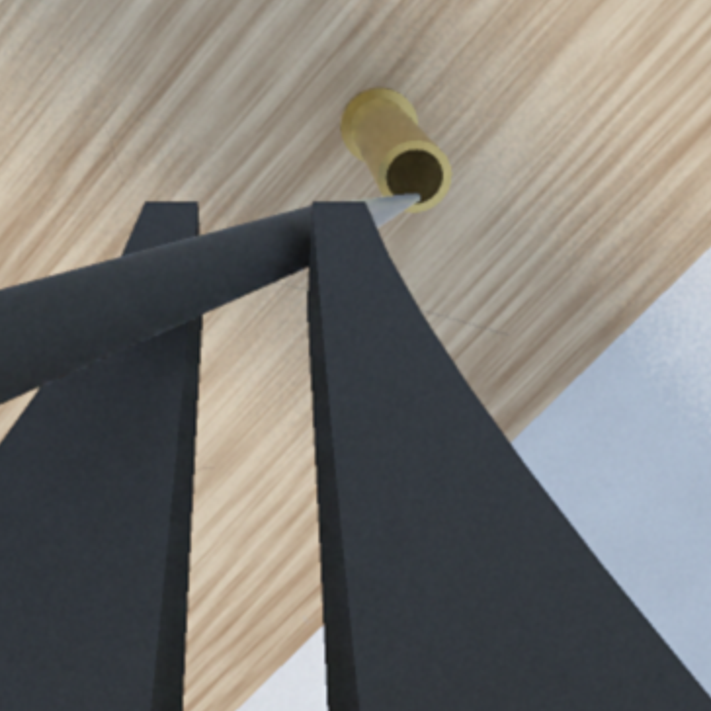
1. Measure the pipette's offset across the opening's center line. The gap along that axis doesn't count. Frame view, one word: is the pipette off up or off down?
down

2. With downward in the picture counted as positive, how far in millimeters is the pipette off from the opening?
+3 mm

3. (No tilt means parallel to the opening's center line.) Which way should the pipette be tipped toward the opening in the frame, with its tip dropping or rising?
rising

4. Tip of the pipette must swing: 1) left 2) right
1
